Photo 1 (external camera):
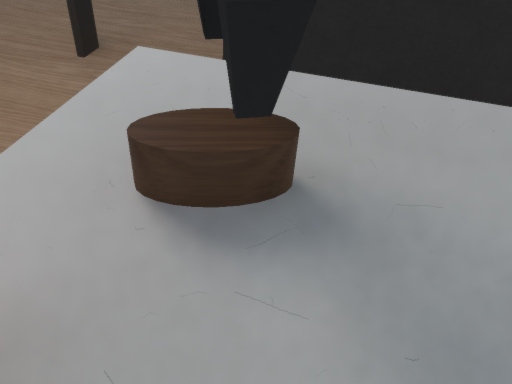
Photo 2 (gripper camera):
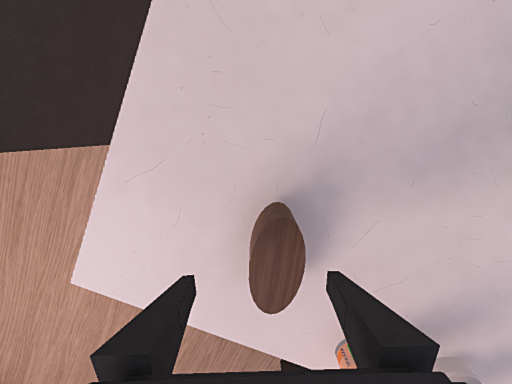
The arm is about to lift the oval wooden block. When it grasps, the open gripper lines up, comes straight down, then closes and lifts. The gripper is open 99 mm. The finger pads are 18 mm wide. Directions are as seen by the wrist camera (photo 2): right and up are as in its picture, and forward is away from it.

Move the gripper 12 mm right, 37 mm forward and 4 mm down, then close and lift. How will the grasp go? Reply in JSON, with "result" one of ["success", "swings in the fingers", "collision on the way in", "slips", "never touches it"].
{"result": "success"}

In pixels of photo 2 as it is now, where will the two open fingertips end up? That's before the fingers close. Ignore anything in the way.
(220, 269) and (325, 266)

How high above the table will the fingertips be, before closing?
36 mm
